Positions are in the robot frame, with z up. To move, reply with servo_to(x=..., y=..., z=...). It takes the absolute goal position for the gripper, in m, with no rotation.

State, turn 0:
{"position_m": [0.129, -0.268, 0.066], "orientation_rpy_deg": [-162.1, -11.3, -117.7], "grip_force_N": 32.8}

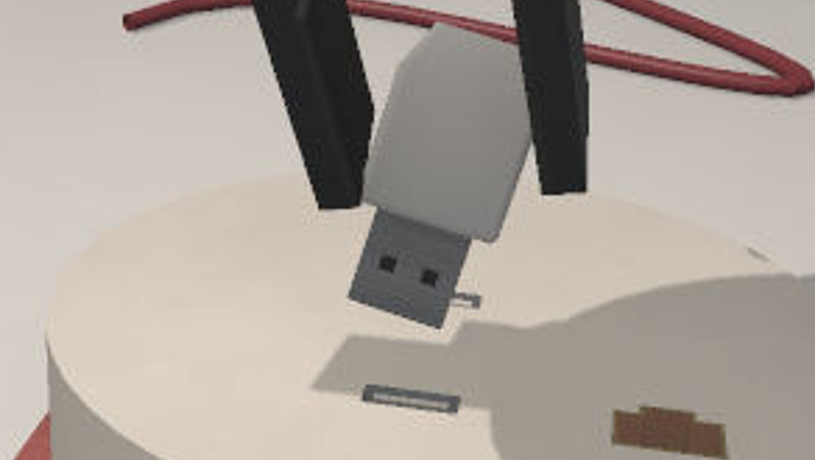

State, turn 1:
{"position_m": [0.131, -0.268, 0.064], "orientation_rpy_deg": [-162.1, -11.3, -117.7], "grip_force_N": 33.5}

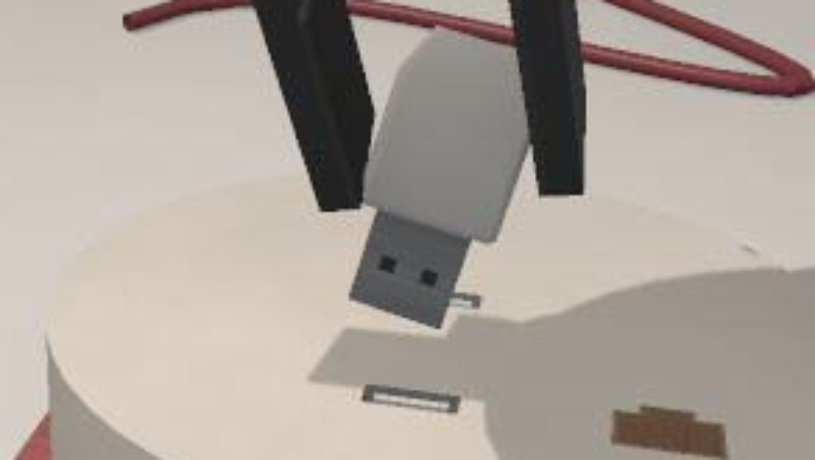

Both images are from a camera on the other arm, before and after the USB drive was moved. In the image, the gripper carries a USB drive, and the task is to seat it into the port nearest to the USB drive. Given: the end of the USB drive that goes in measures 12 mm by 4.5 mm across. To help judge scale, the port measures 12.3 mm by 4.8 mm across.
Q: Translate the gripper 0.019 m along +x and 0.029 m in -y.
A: servo_to(x=0.150, y=-0.297, z=0.064)
